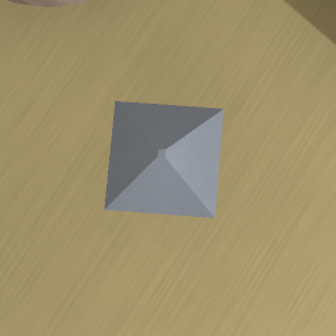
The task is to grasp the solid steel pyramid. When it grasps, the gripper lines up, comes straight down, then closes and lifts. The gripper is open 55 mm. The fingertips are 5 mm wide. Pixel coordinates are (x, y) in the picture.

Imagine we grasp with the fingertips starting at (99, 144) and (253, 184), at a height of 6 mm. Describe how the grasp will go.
It slips out of the fingers as they lift.
